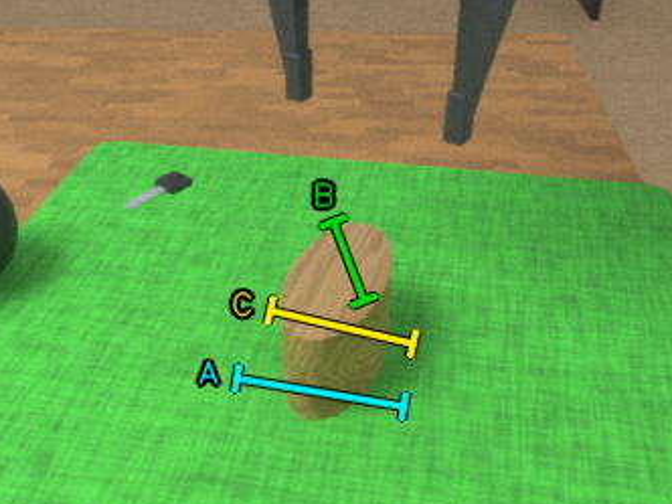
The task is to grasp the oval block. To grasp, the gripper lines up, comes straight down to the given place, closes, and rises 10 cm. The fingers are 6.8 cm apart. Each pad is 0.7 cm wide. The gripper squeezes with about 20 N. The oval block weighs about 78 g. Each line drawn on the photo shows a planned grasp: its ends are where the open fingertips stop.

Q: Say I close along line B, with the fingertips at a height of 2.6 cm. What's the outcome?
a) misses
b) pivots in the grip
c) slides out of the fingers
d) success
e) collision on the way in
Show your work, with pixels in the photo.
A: Open fingertips: (333, 221) and (363, 300)
Way in: a finger hits the oval block at (375, 267).
Answer: e
